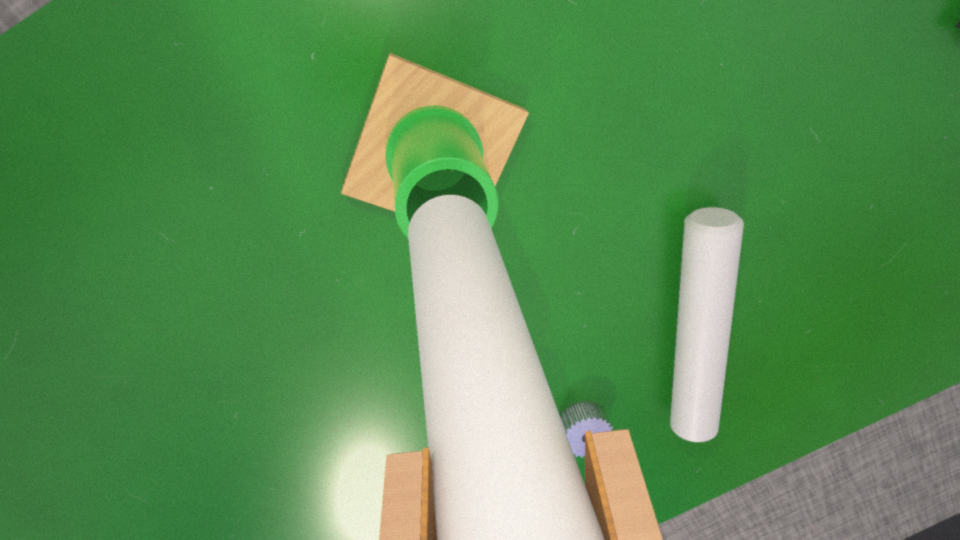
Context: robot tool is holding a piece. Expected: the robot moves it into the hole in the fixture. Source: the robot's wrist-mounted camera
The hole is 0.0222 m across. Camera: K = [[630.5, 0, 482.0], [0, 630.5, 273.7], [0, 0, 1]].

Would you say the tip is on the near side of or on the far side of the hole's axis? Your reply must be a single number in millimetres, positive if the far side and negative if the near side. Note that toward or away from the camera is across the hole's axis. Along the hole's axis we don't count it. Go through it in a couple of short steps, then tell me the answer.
Tip at (448, 229), hole at (447, 208)
Gap along the axis ≈ 12.2 mm
Pushed straight in, it lands at (444, 210)
Its miss has a component of 1.7 px to the far side
Scale that way ≈ 3.4 px/mm
Offset = 1.7 / 3.4 = 0.5 mm
Final answer: 0.5
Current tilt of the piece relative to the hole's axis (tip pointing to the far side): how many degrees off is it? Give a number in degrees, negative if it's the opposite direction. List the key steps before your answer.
Tip at (448, 229)
50 mm back along its center line: (474, 343)
If it were straight, that would be at (474, 343)
The difference has a component of 0.0 px to the near side
At about 4.36 px/mm, that's 0.0 / 4.36 = 0.0 mm
Its tail end leans asin(0.0 / 50) = 0° that way
Final answer: 0
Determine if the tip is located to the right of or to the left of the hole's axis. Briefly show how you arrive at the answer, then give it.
Tip at (448, 229), hole at (447, 208)
Gap along the axis ≈ 12.2 mm
Pushed straight in, it lands at (444, 210)
Its miss has a component of 3.9 px left
Scale that way ≈ 3.69 px/mm
Offset = 3.9 / 3.69 = 1.1 mm
Final answer: Left
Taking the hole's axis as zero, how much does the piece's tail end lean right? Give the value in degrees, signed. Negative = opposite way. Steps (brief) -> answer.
Tip at (448, 229)
50 mm back along its center line: (474, 343)
If it were straight, that would be at (474, 343)
The difference has a component of 0.6 px left
At about 5.38 px/mm, that's 0.6 / 5.38 = 0.1 mm
Its tail end leans asin(0.1 / 50) = 0° that way
Final answer: 0
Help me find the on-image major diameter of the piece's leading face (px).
65
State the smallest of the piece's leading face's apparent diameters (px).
58
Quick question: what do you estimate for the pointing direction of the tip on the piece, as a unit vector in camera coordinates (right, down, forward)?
[-0.14, -0.48, 0.86]
